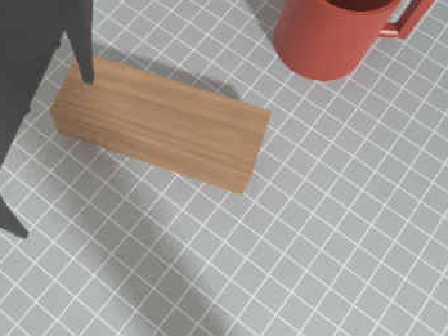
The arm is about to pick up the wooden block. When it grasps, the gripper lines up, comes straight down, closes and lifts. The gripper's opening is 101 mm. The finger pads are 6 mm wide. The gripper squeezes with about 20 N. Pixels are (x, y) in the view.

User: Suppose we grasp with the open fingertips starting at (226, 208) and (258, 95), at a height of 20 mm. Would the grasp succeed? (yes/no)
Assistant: yes
